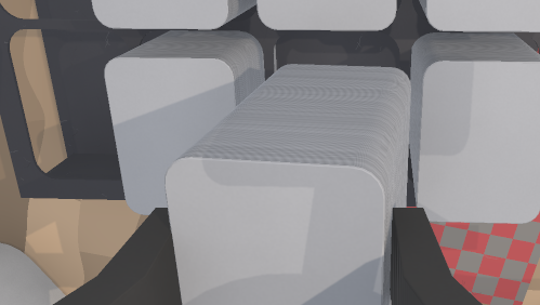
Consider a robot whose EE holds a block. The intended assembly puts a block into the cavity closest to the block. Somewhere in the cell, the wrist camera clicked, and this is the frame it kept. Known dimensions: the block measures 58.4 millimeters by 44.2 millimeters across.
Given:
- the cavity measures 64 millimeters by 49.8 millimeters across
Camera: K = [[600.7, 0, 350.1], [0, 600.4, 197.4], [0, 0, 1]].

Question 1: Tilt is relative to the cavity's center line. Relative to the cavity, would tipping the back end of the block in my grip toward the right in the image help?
Yes

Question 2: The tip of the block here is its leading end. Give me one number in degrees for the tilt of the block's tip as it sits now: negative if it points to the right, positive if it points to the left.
-5°

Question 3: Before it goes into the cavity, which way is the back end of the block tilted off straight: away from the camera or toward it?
The back end is tilted 2° away from the camera.

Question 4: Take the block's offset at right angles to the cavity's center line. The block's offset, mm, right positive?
5.1 mm

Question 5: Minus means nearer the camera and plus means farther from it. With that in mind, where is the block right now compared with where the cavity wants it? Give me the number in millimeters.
-1.2 mm

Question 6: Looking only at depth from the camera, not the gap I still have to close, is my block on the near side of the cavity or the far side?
It's on the near side.

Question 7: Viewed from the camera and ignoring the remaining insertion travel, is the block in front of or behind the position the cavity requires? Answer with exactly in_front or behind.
in_front
